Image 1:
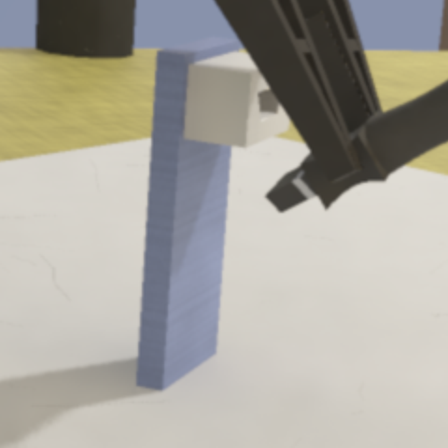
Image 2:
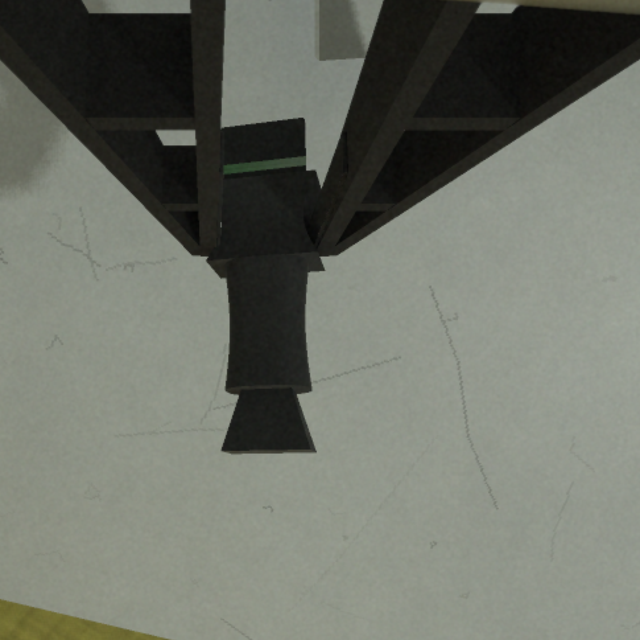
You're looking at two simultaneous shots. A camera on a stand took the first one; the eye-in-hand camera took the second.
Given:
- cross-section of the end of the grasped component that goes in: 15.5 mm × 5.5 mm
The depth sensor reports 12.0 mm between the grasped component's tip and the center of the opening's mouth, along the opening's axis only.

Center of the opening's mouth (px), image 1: x=270, y=102
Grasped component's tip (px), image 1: x=280, y=195
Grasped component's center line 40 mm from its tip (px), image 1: x=439, y=115
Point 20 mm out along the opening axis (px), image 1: x=354, y=115
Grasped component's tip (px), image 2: x=264, y=129
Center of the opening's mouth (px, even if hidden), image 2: x=406, y=52
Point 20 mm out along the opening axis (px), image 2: x=402, y=182
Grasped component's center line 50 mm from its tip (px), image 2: x=268, y=400
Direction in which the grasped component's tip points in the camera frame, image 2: [0.00, -0.98, 0.19]
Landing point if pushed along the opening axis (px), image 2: x=262, y=58
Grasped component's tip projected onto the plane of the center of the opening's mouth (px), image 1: x=227, y=187

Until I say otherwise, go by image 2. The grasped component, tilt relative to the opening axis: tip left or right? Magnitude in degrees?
Left, 1°

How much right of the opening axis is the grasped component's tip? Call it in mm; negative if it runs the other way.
-23.7

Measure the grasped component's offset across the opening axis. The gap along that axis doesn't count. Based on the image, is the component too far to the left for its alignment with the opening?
Yes

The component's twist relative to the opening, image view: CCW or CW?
CCW

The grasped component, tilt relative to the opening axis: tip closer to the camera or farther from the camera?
Farther

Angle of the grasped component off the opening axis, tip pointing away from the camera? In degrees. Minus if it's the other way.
34

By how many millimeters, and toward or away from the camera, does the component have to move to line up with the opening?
14.2 mm toward the camera.
